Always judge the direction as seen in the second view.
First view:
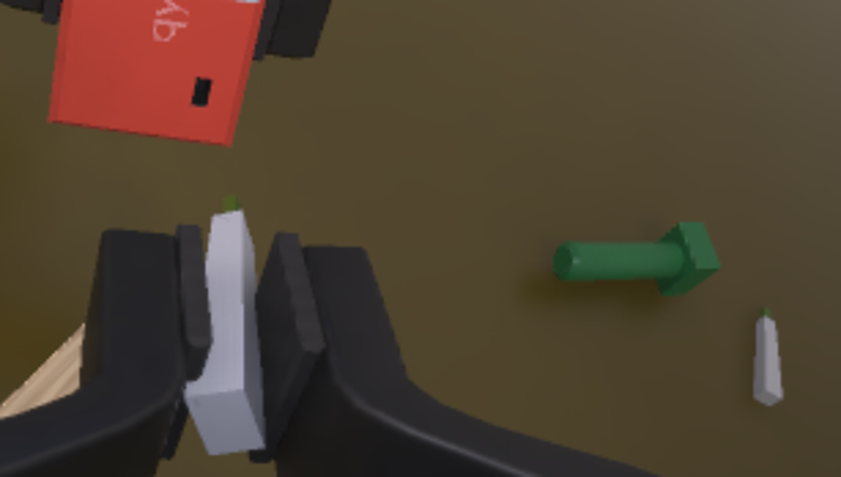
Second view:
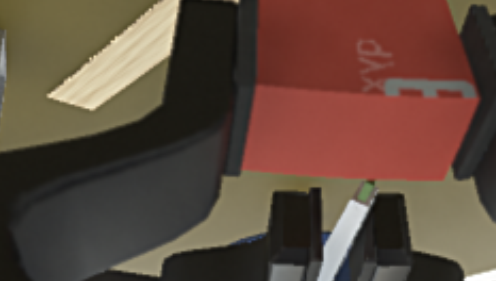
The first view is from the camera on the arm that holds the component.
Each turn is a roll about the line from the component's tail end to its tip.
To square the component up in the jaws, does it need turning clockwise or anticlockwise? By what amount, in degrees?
anticlockwise, 27°

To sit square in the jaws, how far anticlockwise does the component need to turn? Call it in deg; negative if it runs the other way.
27
